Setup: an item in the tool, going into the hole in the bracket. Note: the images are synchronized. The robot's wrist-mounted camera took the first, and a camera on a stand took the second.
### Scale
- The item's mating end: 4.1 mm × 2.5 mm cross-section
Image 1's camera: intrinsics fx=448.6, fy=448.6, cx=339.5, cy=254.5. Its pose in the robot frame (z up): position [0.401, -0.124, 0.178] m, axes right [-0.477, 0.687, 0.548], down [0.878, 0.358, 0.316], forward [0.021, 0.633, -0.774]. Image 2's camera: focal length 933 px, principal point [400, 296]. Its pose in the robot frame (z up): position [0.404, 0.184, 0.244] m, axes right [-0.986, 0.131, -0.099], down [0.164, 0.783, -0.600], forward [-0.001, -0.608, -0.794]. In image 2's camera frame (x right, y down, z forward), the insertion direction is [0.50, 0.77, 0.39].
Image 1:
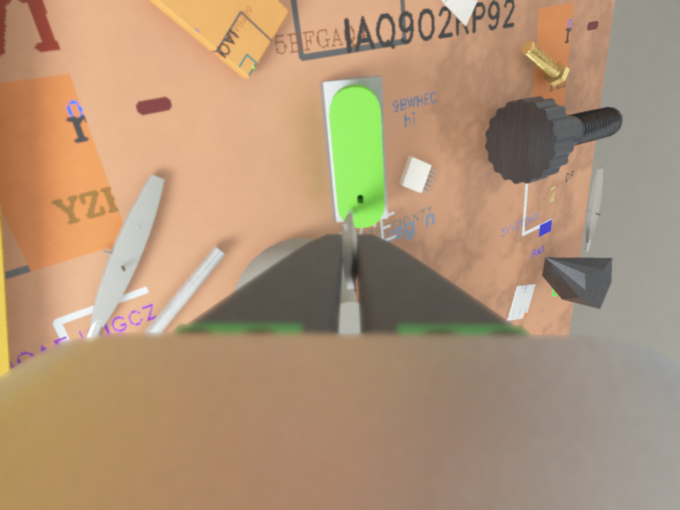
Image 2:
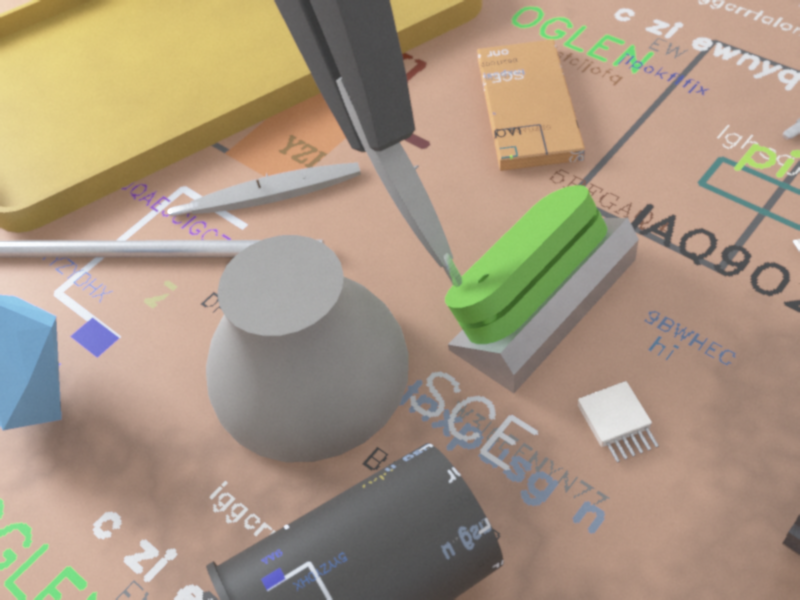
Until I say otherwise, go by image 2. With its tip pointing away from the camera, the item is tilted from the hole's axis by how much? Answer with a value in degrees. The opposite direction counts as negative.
-1
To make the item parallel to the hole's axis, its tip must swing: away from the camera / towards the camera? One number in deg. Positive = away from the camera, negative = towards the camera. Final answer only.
1
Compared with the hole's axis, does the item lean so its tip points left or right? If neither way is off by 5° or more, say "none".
none
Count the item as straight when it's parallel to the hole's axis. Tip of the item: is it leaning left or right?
Left.
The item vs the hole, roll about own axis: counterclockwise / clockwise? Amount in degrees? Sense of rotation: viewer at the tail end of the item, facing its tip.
counterclockwise, 9°
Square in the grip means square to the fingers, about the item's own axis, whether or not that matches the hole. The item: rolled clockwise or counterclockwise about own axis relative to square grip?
counterclockwise
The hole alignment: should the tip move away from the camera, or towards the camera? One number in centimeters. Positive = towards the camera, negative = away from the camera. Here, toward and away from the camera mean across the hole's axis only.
0.15
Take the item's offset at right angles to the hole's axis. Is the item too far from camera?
Yes
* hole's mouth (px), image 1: [360, 199]
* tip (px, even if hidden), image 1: [350, 212]
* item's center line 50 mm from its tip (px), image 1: [349, 253]
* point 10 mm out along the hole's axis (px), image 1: [360, 206]
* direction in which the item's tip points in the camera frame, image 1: [0.03, -0.39, 0.92]
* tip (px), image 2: [459, 284]
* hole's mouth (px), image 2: [483, 278]
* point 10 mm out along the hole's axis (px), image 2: [467, 252]
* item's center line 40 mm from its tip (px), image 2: [399, 176]
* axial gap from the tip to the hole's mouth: 0.16 cm
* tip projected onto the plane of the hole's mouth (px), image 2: [461, 288]
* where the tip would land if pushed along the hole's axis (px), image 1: [350, 211]
